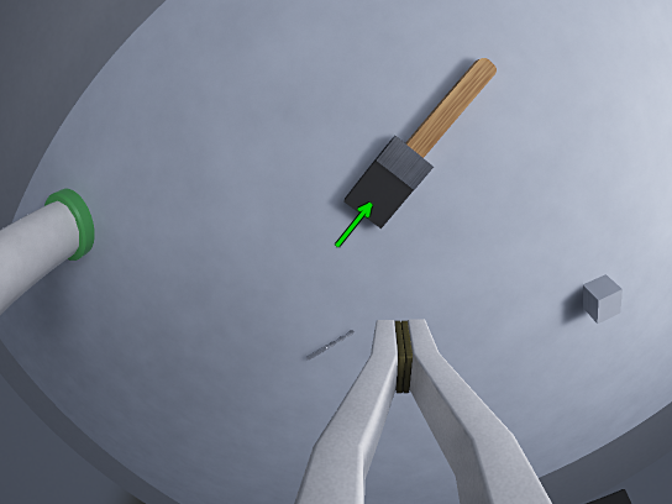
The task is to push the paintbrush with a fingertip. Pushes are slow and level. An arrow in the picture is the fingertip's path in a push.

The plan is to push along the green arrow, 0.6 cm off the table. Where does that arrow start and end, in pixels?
From (337, 244) to (369, 204)

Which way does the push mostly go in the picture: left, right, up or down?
up

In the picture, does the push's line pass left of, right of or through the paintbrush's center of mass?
Through it

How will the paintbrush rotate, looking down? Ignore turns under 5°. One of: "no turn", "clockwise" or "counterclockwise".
no turn
